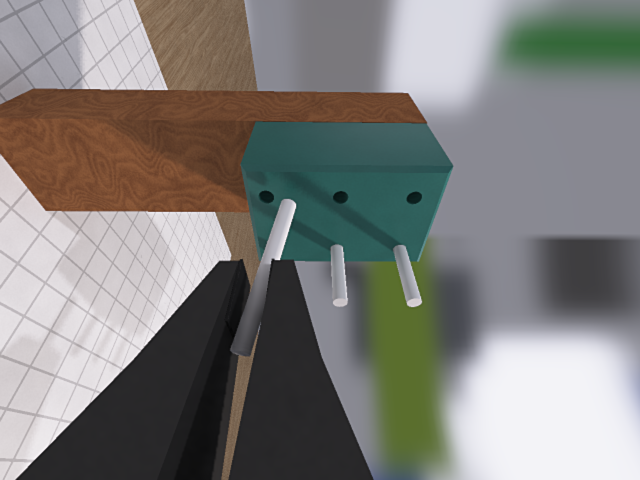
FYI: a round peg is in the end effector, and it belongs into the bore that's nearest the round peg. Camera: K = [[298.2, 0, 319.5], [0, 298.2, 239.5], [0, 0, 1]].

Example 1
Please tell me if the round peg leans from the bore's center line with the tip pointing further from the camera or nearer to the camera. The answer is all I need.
Nearer

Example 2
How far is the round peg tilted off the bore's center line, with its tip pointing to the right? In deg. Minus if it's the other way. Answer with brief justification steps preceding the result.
Tip at x=288, y=204
50 mm back along its center line: x=245, y=336
If it were straight, that would be at x=275, y=324
The difference has a component of 26.9 px to the left
At about 3.79 px/mm, that's 26.9 / 3.79 = 7.1 mm
Its tail end leans asin(7.1 / 50) = 8° that way, so its tip points to the right
Answer: 8

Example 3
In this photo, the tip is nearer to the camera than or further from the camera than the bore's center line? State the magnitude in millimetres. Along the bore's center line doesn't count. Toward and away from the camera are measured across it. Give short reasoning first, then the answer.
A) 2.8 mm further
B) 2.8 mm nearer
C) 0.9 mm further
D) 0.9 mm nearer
Tip at x=288, y=204, bore at x=266, y=197
Gap along the axis ≈ 5.6 mm
Pushed straight in, it lands at x=289, y=195
Its miss has a component of 5.9 px nearer to the camera
Scale that way ≈ 2.09 px/mm
Offset = 5.9 / 2.09 = 2.8 mm
Answer: B
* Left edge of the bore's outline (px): x=258, y=195
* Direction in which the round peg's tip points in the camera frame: [0.18, -0.81, 0.56]
